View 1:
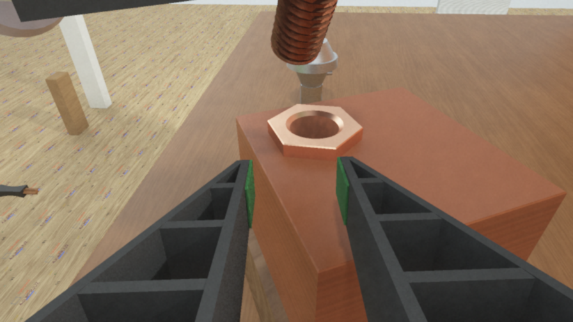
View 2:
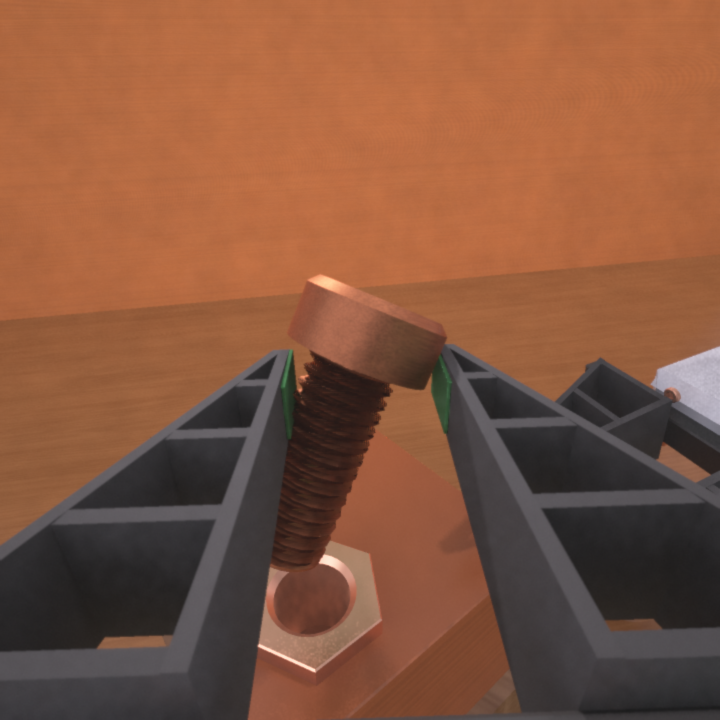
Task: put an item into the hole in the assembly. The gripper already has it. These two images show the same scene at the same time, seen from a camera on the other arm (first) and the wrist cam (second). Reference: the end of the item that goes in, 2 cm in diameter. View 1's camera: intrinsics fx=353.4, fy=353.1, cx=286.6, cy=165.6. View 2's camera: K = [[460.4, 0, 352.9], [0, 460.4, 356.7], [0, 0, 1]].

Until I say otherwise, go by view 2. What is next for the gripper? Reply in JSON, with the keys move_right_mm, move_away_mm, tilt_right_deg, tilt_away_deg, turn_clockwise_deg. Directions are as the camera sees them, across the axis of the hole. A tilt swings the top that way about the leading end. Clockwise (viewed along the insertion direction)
{"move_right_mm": 6.0, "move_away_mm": 8.7, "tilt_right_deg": -27, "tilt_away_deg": -14, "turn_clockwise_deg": 0}
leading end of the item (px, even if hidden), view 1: (294, 46)
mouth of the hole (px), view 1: (314, 123)
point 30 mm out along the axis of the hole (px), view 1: (317, 53)
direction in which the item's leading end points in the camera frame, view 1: [-0.18, 0.41, 0.89]
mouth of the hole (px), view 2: (311, 591)
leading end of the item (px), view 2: (280, 544)
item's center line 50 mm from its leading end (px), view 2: (365, 336)
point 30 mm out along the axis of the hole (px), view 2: (302, 511)
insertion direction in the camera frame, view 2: [0.03, 0.88, 0.47]
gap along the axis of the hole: 30.4 mm
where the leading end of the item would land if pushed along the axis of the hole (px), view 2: (292, 627)
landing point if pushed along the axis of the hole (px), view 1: (294, 116)
